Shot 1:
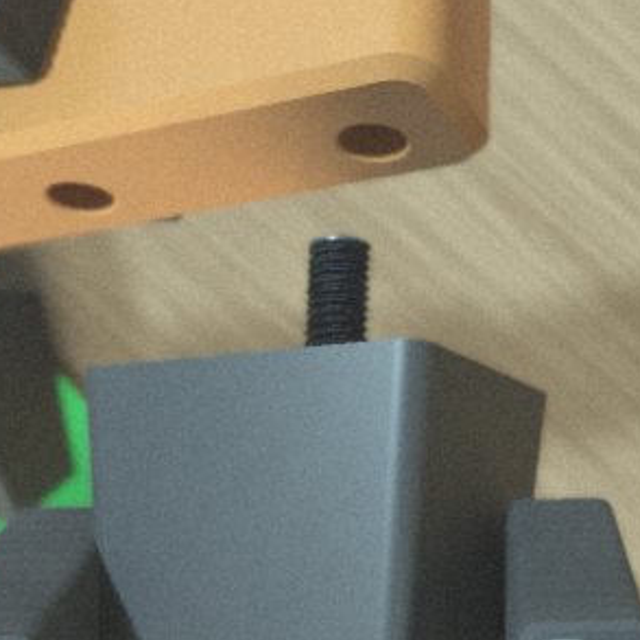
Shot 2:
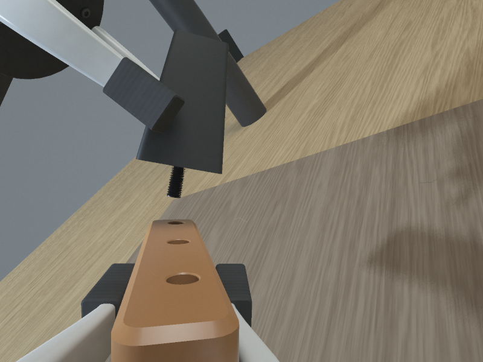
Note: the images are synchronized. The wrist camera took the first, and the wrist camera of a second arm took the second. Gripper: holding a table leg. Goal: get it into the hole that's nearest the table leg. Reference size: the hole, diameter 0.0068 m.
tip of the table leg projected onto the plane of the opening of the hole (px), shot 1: [348, 142]
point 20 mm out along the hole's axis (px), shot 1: [359, 334]
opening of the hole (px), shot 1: [372, 143]

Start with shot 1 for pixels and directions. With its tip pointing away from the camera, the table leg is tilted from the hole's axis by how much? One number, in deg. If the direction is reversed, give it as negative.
-10

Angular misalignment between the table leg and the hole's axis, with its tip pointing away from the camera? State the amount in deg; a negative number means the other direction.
-10
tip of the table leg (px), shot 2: [173, 196]
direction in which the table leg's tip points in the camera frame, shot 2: [-0.18, 0.98, 0.06]
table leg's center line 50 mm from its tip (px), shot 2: [195, 73]
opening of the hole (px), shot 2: [176, 222]
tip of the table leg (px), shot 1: [340, 243]
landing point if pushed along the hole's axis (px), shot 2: [173, 223]
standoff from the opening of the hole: 11.0 mm
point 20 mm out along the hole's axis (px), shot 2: [176, 174]

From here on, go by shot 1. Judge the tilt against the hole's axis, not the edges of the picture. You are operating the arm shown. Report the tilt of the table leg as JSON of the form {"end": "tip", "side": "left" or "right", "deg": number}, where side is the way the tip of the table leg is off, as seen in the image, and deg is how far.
{"end": "tip", "side": "left", "deg": 2}

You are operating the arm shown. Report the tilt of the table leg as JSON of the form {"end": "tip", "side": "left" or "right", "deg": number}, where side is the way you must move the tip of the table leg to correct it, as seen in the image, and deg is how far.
{"end": "tip", "side": "right", "deg": 2}

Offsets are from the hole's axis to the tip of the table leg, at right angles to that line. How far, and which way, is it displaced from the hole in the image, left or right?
2.4 mm left

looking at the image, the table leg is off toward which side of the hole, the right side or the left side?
the left side
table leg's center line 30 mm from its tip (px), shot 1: [326, 582]
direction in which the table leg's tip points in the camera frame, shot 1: [-0.02, -0.95, 0.32]

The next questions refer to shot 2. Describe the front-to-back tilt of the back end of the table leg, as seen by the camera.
Leaning toward the camera

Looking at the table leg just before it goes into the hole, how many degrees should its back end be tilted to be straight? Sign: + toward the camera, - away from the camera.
-3°
